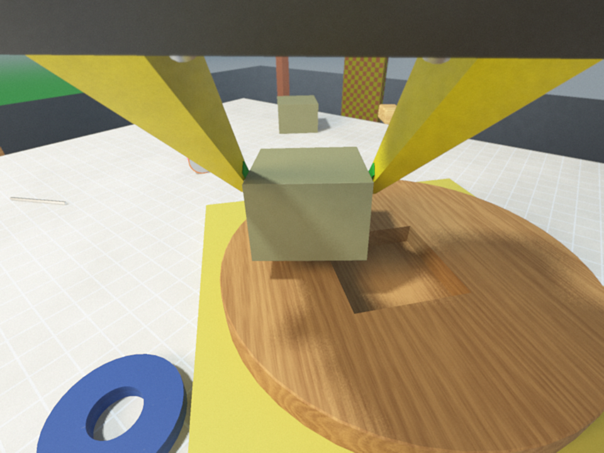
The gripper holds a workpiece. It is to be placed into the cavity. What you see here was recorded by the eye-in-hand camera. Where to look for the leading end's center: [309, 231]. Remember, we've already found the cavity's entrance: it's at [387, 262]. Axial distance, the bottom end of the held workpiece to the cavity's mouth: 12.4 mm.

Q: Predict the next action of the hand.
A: Tilt the workpiece's back end 4° to the near side, pivoting on its leading end. Roll it 14° counterclockwise, as seen from its back end. Shift the workpiece 0.0404 m right and 0.0024 m to the near side. Then slide it straight in.

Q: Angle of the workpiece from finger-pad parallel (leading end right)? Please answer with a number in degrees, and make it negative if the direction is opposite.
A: 2
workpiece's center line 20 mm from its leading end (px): [308, 195]
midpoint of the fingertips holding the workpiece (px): [308, 188]
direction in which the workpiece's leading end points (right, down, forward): [0.03, 0.87, 0.49]
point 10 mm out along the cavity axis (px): [390, 246]
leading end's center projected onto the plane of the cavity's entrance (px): [309, 251]
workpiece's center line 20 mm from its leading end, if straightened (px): [309, 197]
